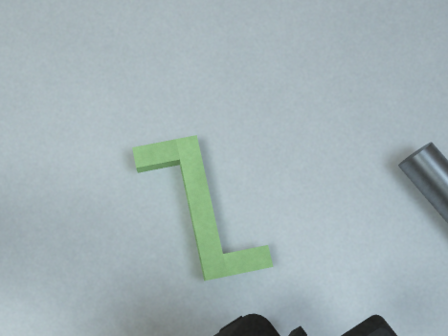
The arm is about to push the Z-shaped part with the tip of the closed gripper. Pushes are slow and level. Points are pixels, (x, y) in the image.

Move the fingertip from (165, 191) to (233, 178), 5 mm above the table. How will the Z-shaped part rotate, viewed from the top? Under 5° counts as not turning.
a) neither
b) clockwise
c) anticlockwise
b
